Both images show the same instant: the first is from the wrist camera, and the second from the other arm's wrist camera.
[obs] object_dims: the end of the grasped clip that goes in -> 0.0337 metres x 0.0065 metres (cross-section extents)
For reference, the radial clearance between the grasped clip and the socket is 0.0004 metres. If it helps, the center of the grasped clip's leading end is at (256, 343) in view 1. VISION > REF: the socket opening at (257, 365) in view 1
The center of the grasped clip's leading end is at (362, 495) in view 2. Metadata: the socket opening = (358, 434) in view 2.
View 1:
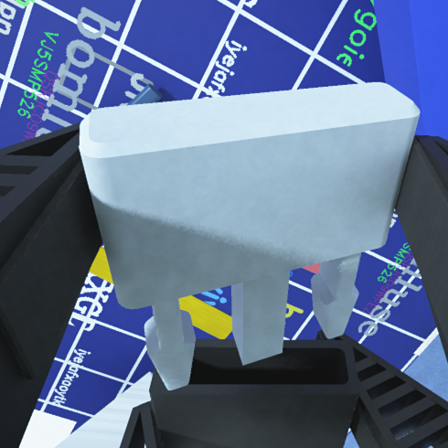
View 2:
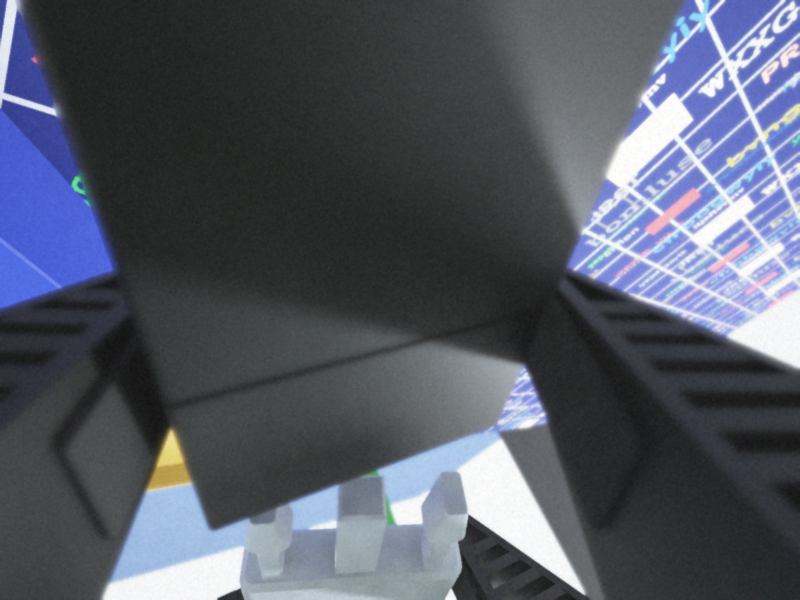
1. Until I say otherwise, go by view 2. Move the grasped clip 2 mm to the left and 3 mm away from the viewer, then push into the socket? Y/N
No. Twist the grasped clip 20° clockwise, as seen from its tail end. Then make that move, and push it straight in.

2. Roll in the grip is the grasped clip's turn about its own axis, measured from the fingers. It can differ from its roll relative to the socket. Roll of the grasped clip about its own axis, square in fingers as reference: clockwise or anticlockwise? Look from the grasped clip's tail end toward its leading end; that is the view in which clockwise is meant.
anticlockwise
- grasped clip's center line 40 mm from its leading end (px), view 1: (264, 136)
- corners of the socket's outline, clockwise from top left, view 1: (169, 346), (343, 348), (349, 384), (160, 384)
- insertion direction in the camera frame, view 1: [-0.06, 0.83, 0.55]
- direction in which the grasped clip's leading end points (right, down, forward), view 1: [-0.06, 0.83, 0.55]
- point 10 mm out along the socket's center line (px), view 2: (354, 473)
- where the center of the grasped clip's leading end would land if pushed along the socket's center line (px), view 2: (368, 453)
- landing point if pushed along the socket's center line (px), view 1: (255, 380)
